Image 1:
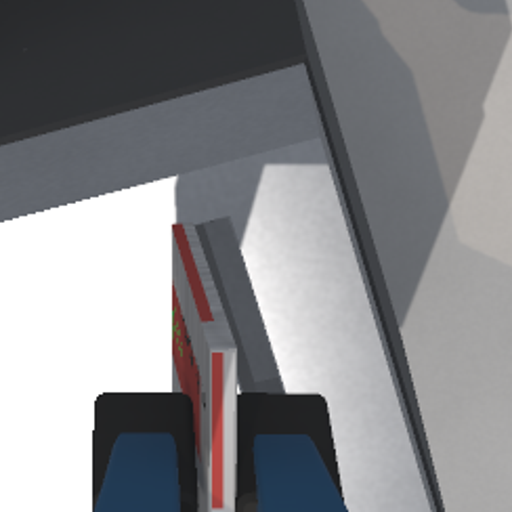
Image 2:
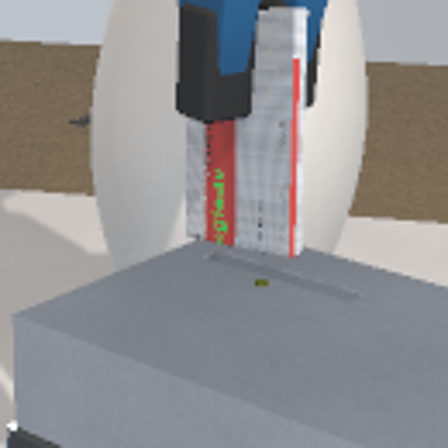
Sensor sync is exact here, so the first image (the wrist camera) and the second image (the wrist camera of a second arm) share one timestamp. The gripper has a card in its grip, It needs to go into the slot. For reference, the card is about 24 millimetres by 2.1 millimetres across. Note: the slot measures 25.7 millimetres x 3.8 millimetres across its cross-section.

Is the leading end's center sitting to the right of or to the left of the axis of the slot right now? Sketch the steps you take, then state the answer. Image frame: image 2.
Leading end at (240, 246), slot at (281, 274)
Gap along the axis ≈ 4.9 mm
Pushed straight in, it lands at (238, 278)
Its miss has a component of 42.2 px to the left
Scale that way ≈ 6.9 px/mm
Offset = 42.2 / 6.9 = 6.1 mm
So: left
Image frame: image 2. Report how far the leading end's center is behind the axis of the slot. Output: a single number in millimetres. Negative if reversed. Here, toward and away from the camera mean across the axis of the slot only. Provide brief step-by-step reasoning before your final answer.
Image 2: leading end at (240, 246), slot at (281, 274)
Image 1: leading end at (181, 347), slot at (245, 339)
Let g be the gap along the axis, d the offset away from image 2's camera, and s the offset to the right in image 2
s ≈ -6.1 mm
In image 2 it looks 3.7 mm out along the axis: 0.93 g + 0.36 d + 0.01 s = 3.7
In image 1 it looks 0.2 mm out along the axis: 0.52 g - 0.6 d + 0.61 s = 0.2
Solving: g = 4.9 mm, d = -2.3 mm
So: -2.3
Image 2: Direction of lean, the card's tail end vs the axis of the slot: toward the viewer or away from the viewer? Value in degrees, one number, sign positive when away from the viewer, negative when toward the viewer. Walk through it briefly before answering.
Leading end at (240, 246)
10 mm back along its center line: (241, 175)
If it were straight, that would be at (245, 178)
The difference has a component of 3.9 px away from the viewer
At about 2.14 px/mm, that's 3.9 / 2.14 = 1.8 mm
Its tail end leans asin(1.8 / 10) = 10° that way, so its leading end points toward the viewer
So: 10
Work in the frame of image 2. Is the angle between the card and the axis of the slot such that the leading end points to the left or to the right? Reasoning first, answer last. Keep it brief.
Leading end at (240, 246)
10 mm back along its center line: (241, 175)
If it were straight, that would be at (245, 178)
The difference has a component of 4.1 px to the left
At about 7.15 px/mm, that's 4.1 / 7.15 = 0.6 mm
Its tail end leans asin(0.6 / 10) = 3° that way, so its leading end points to the right
So: right
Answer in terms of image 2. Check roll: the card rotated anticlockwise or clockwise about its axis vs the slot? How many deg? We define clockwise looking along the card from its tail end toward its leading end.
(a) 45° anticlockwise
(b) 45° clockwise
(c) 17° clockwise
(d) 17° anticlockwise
c
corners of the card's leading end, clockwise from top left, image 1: (170, 222), (193, 222), (193, 469), (170, 470)
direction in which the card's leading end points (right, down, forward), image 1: [-0.05, -0.14, 0.99]
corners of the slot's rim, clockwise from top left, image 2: (203, 257), (219, 250), (363, 293), (349, 301)
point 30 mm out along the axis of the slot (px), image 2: (299, 65)
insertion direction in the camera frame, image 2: [0.00, 0.86, 0.50]
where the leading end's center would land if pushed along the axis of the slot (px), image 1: (180, 320)
